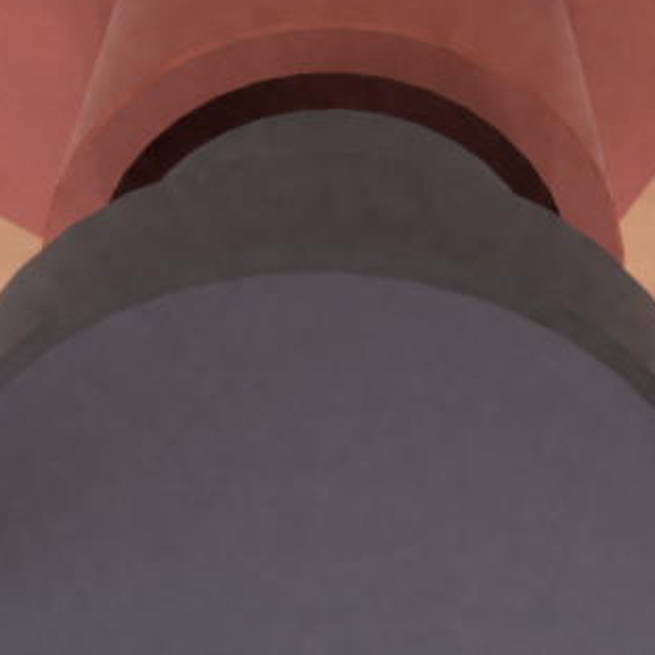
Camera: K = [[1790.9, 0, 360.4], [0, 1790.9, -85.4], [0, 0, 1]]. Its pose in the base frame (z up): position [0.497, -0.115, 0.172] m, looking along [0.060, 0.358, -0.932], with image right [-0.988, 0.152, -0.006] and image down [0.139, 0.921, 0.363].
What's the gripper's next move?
It's lined up and straight, so push it straight in.

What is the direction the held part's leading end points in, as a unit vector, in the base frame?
[0.00, 0.00, -1.00]

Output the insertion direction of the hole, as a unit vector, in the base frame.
[0.00, 0.00, -1.00]

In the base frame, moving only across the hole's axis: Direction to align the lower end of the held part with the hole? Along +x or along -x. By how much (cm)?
0.0 cm
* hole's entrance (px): (332, 288)
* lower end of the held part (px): (333, 303)
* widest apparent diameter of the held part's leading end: 434 px
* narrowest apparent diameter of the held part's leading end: 369 px
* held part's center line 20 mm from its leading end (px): (326, 494)
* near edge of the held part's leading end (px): (340, 109)
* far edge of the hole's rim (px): (325, 484)
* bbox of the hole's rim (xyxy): [93, 73, 573, 484]
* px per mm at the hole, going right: 14.2
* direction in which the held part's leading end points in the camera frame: [0.01, -0.36, 0.93]
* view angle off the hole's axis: 33 deg
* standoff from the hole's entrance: 0.2 cm
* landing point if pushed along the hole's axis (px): (333, 288)
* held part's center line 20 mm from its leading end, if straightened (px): (326, 494)
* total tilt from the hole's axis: 0 deg
